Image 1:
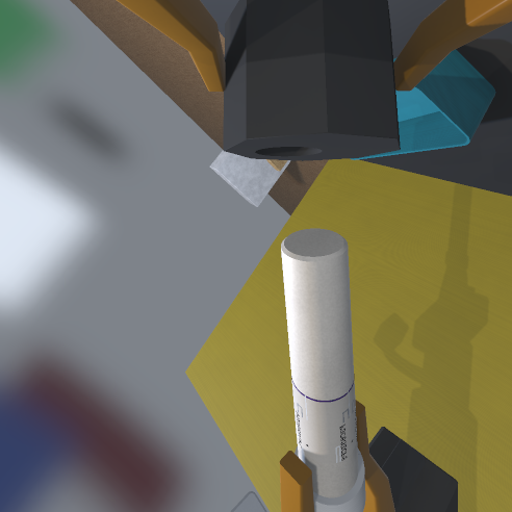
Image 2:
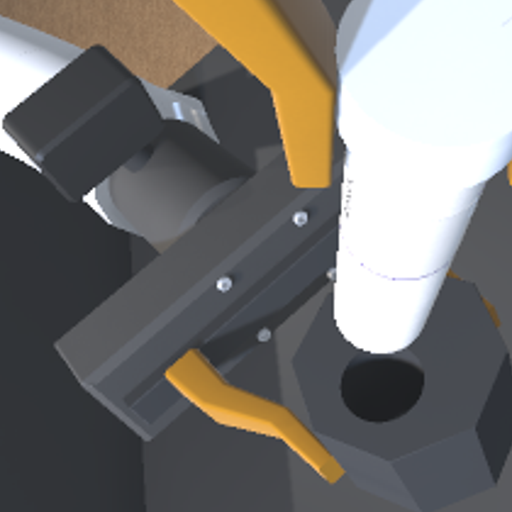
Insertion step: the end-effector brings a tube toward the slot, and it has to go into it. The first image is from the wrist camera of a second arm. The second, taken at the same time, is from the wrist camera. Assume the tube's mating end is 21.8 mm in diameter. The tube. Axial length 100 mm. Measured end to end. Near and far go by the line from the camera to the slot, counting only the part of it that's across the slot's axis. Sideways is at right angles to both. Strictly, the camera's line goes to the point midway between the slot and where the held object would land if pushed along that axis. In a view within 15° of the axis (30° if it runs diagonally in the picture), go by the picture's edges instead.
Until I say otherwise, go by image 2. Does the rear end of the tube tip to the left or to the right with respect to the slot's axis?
right
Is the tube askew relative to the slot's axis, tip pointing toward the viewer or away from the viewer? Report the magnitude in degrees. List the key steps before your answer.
Tip at (380, 309)
50 mm back along its center line: (401, 222)
If it were straight, that would be at (318, 176)
The difference has a component of 65.9 px toward the viewer
At about 4.24 px/mm, that's 65.9 / 4.24 = 15.5 mm
Its rear end leans asin(15.5 / 50) = 18° that way, so its tip points away from the viewer
Final answer: away, 18 degrees
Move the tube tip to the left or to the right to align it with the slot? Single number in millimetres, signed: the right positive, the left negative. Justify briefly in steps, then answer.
Tip at (380, 309), slot at (381, 382)
Gap along the axis ≈ 29.6 mm
Pushed straight in, it lands at (405, 364)
Its miss has a component of 29.3 px to the right
Scale that way ≈ 3.8 px/mm
Offset = 29.3 / 3.8 = 7.7 mm
Final answer: -7.7
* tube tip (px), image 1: (313, 241)
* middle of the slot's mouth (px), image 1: (288, 151)
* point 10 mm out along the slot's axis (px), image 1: (288, 181)
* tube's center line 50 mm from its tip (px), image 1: (322, 373)
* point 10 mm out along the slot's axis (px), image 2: (373, 365)
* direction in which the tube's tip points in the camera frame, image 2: [-0.03, 0.33, 0.94]
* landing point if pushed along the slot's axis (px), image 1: (310, 152)
